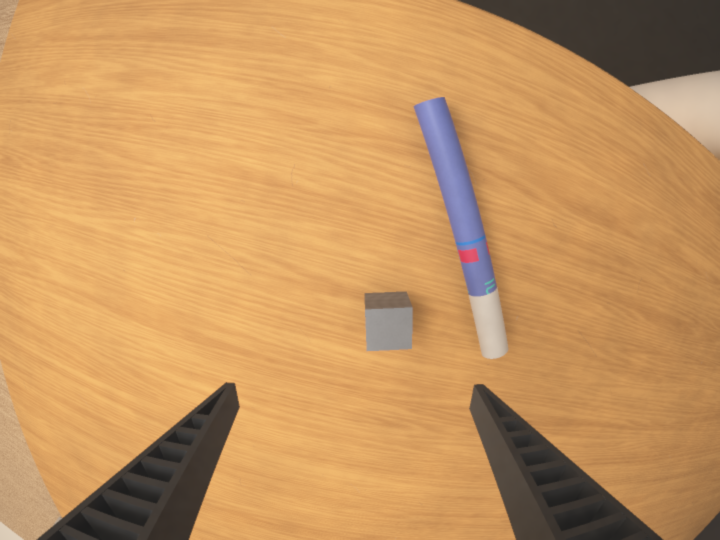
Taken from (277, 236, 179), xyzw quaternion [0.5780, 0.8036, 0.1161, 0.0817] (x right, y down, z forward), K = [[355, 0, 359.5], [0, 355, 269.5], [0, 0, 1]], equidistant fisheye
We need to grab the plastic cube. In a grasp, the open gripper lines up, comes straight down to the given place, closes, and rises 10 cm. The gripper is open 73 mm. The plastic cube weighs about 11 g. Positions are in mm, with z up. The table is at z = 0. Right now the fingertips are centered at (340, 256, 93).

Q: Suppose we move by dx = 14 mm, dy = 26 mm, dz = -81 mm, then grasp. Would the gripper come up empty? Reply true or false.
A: false
